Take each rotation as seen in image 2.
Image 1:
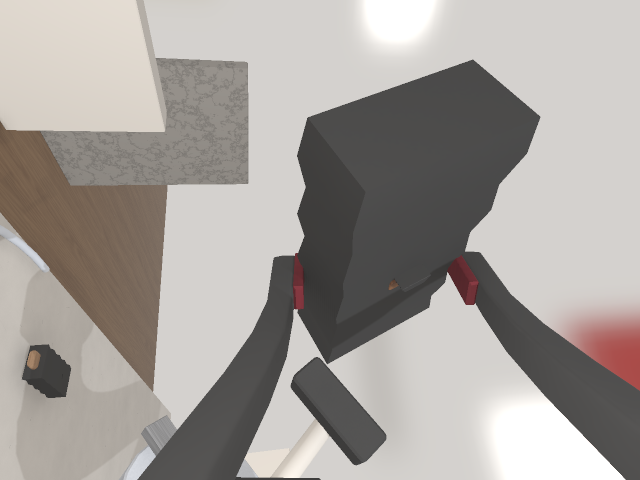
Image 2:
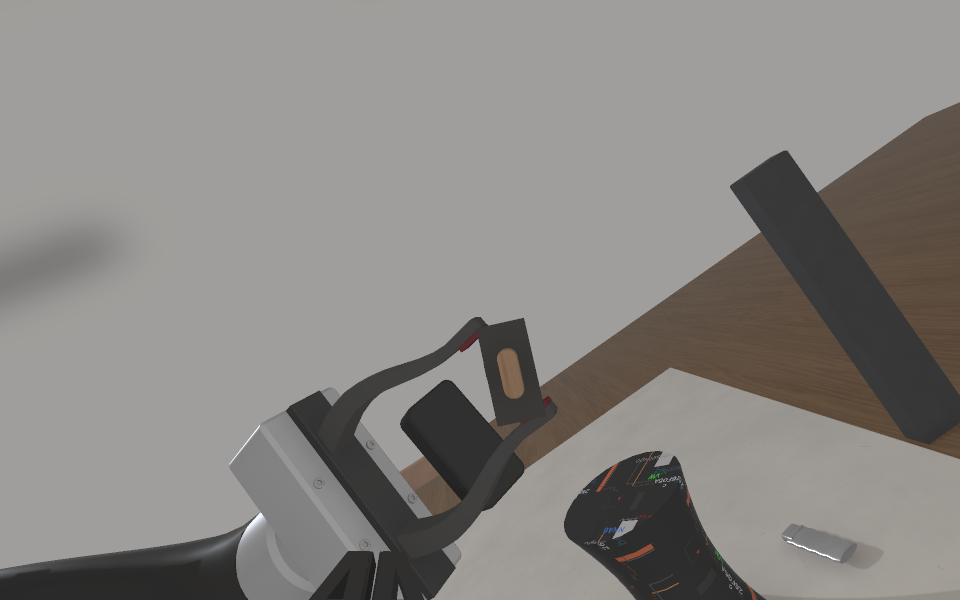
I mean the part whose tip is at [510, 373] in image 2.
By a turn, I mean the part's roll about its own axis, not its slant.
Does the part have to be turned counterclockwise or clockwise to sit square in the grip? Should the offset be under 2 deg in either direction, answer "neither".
Counterclockwise

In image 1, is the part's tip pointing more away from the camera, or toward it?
Away

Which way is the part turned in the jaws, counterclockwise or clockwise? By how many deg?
Clockwise, 28 deg
